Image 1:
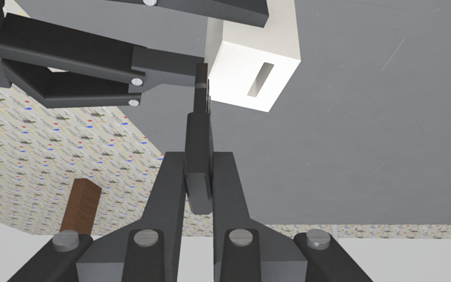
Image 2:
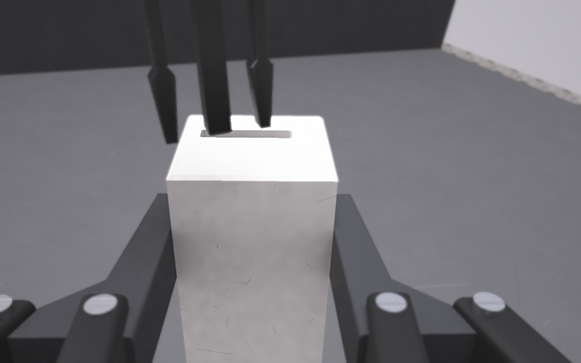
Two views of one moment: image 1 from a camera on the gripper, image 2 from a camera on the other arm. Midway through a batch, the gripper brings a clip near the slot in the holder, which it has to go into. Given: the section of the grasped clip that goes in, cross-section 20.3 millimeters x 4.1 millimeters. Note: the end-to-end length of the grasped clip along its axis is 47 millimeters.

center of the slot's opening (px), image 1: (259, 80)
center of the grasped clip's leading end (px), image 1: (204, 82)
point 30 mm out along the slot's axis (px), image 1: (261, 142)
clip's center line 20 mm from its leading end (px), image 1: (202, 124)
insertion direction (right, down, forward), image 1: [0.03, -0.83, 0.56]
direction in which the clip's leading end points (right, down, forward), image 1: [0.00, -0.80, 0.60]
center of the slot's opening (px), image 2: (246, 133)
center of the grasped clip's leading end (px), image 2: (218, 131)
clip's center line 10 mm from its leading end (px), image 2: (212, 74)
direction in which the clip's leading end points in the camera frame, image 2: [0.02, 0.88, 0.48]
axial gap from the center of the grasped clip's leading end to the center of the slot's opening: 11.0 mm
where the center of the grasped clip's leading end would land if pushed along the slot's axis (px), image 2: (220, 186)
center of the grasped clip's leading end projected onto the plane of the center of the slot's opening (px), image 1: (205, 60)

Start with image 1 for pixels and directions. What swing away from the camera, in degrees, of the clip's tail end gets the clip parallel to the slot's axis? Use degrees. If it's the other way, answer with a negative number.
3

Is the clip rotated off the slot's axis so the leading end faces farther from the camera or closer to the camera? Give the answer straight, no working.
farther

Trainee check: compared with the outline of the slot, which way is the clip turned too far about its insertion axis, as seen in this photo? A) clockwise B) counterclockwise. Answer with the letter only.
B

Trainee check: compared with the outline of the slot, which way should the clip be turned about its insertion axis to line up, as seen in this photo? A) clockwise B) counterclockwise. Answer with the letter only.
A

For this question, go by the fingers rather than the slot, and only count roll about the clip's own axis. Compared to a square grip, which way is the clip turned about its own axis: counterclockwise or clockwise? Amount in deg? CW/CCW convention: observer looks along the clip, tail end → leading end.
4° counterclockwise

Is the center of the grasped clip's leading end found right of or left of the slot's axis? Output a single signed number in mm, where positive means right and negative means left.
-21.3

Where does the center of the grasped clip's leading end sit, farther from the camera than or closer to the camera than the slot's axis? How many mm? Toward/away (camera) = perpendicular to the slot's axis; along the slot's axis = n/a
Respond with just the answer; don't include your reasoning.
10.4 mm closer

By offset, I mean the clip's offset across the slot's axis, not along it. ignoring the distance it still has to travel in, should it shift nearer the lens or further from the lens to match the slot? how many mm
further from the lens, 10.4 mm

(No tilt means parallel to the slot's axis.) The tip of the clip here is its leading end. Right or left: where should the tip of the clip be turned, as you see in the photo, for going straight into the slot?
right
